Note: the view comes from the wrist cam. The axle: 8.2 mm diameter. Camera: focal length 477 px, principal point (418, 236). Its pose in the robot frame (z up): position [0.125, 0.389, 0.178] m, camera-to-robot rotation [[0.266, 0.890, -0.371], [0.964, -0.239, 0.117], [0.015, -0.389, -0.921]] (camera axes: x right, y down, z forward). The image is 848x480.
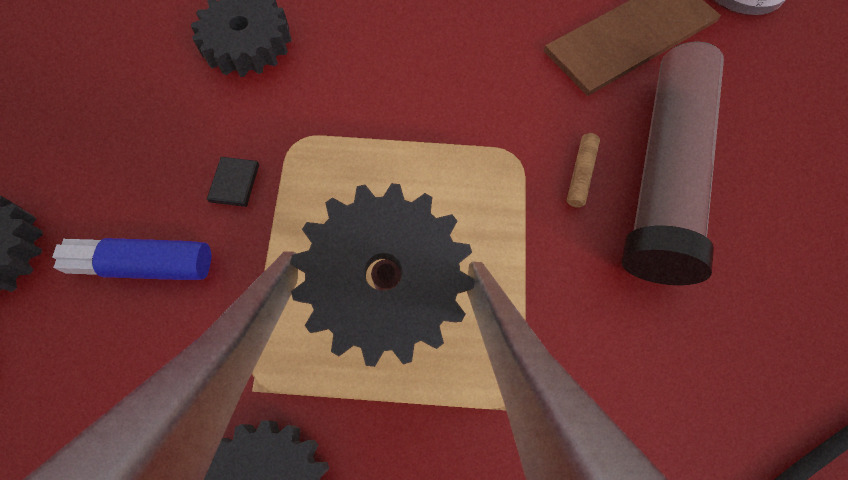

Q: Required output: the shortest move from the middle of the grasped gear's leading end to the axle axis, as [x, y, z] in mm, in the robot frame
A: [-2.0, 0.9, 0.2]
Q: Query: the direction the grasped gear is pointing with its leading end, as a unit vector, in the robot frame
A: [-0.22, 0.00, -0.98]
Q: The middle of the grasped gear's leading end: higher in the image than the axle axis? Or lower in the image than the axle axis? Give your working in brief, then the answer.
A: Leading end at (383, 276), axle at (385, 272)
Gap along the axis ≈ 4.3 mm
Pushed straight on, it lands at (384, 280)
Its miss has a component of 8.0 px down in the image
Scale that way ≈ 3.65 px/mm
Offset = 8.0 / 3.65 = 2.2 mm
Answer: Lower
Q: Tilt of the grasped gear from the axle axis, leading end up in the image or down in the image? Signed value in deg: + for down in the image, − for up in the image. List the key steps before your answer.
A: Leading end at (383, 276)
10 mm back along its center line: (383, 272)
If it were straight, that would be at (380, 266)
The difference has a component of 5.5 px down in the image
At about 4.09 px/mm, that's 5.5 / 4.09 = 1.3 mm
Its rear end leans asin(1.3 / 10) = 7° that way, so its leading end points up in the image
Answer: -7
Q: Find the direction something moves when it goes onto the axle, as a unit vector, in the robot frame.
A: [-0.08, 0.03, -1.00]
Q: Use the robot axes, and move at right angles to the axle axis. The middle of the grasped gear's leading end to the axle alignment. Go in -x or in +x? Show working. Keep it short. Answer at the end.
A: Move right ≈ 0.3 mm, along [0.27, 0.96, 0.01]
Move down in the image ≈ -2.2 mm, along [0.96, -0.26, -0.08]
x: 0.3 × 0.27 + -2.2 × 0.96 = -2.0 mm
Answer: -x
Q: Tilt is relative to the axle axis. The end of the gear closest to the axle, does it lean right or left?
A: It leans left.
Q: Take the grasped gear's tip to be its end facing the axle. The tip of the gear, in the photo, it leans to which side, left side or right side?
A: left
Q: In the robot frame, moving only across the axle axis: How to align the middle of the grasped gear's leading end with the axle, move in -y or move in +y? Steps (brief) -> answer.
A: Move right ≈ 0.3 mm, along [0.27, 0.96, 0.01]
Move down in the image ≈ -2.2 mm, along [0.96, -0.26, -0.08]
y: 0.3 × 0.96 + -2.2 × -0.26 = 0.9 mm
Answer: +y
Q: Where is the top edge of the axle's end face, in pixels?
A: (386, 263)
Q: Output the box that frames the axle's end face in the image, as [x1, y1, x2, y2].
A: [376, 263, 394, 280]
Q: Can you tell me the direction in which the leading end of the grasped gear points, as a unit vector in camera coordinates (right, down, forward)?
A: [-0.07, 0.18, 0.98]
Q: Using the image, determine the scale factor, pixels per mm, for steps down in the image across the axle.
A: 3.6
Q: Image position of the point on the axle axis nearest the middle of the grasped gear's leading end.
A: (384, 268)
